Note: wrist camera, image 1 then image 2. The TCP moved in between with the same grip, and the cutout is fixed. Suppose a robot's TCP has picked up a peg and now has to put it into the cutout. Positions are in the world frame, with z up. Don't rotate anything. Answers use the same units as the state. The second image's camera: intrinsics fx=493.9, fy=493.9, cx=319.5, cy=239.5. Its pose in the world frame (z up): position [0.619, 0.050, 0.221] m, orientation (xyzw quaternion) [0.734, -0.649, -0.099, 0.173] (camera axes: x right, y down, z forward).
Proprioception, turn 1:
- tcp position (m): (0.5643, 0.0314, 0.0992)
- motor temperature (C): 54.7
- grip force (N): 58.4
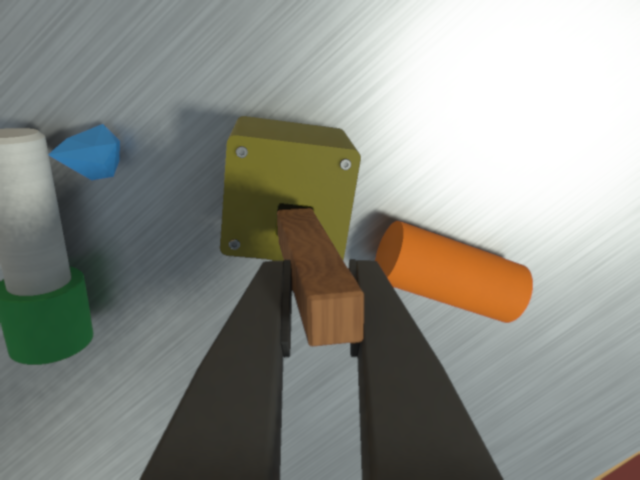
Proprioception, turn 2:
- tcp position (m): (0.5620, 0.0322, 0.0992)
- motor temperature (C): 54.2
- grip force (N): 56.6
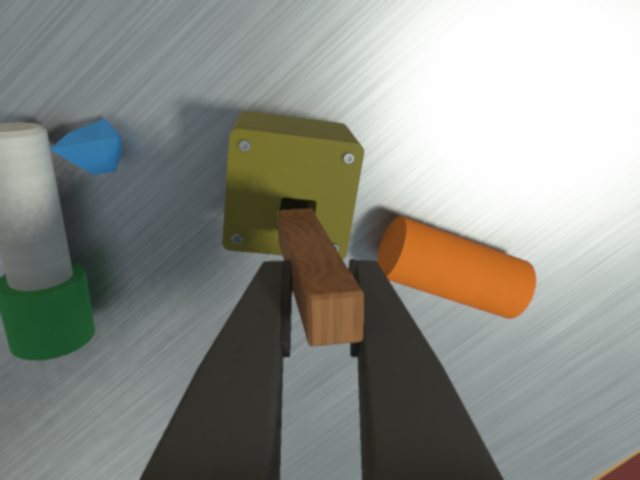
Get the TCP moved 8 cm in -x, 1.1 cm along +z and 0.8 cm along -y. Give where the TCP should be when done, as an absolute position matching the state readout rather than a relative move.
(0.4820, 0.0242, 0.1102)
